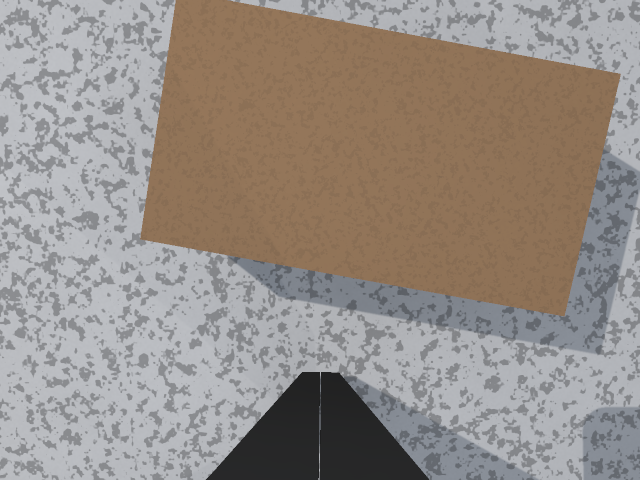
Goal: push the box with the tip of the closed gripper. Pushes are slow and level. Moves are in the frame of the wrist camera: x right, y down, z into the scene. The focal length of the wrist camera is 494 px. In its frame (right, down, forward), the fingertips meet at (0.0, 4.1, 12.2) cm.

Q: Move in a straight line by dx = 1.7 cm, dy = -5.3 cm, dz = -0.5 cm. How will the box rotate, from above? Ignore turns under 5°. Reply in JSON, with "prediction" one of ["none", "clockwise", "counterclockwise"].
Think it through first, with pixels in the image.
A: The push goes from (320, 405) to (390, 189).
In the image, it goes mostly up.
The center of mass is at (367, 163). Projected to the push's height, it's at (363, 167).
The push's line passes right of the center of mass.
Pushing up, right of the center of mass, turns it counterclockwise.
Answer: {"prediction": "counterclockwise"}
